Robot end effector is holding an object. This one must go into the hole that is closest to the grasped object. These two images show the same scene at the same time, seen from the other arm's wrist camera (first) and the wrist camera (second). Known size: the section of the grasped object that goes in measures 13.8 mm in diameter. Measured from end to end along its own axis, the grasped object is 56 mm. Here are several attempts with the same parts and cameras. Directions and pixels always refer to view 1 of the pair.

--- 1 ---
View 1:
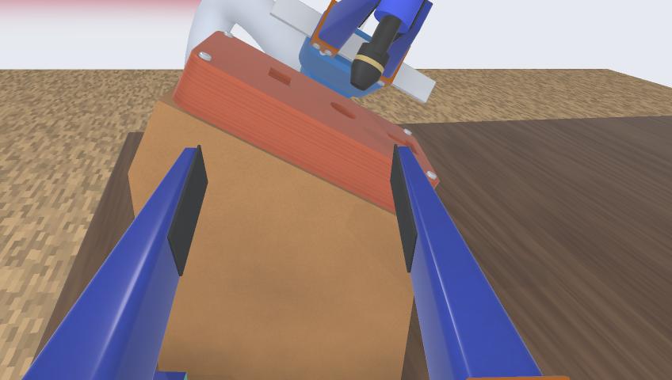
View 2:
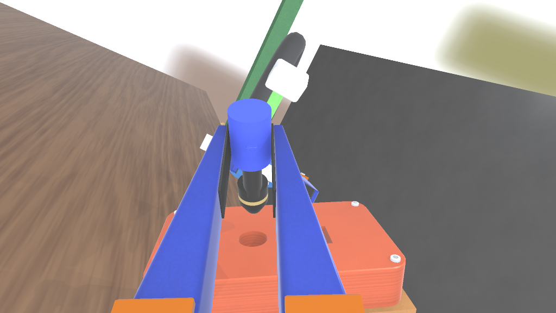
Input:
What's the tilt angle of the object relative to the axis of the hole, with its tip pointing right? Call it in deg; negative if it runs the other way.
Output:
3.0

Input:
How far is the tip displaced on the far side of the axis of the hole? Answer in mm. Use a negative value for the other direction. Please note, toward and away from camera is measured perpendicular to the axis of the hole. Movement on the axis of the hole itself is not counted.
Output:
-5.5
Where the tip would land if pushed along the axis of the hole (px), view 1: (342, 113)
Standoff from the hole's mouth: 13.6 mm

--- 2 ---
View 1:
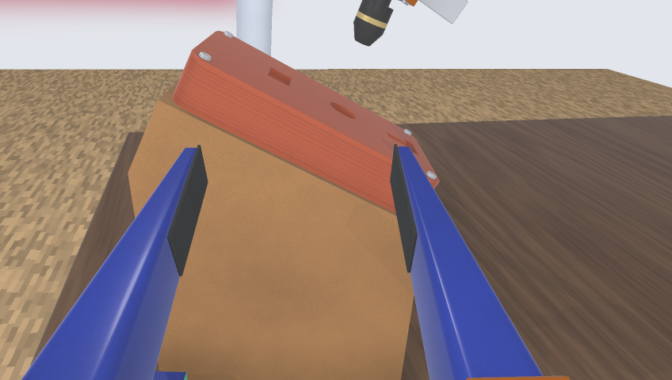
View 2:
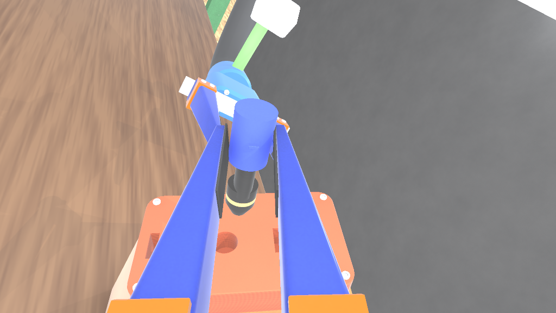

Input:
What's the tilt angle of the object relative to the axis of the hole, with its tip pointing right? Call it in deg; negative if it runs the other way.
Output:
6.9

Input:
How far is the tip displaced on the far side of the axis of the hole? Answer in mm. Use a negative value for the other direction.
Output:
2.2
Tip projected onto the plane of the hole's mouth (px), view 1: (329, 100)
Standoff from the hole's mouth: 29.5 mm

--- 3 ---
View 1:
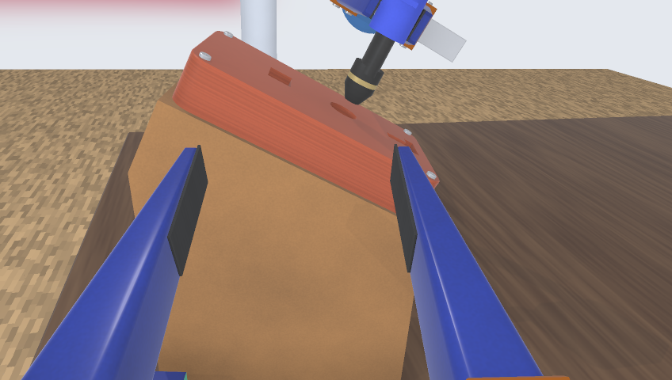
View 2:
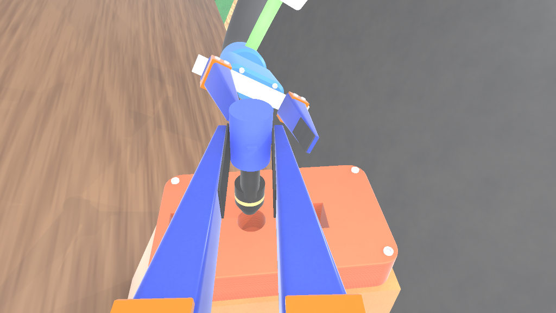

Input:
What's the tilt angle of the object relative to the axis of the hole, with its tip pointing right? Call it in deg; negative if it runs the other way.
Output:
2.6

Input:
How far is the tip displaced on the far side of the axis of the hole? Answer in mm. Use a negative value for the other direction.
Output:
-1.6
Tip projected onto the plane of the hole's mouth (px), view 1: (344, 112)
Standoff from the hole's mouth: 6.2 mm
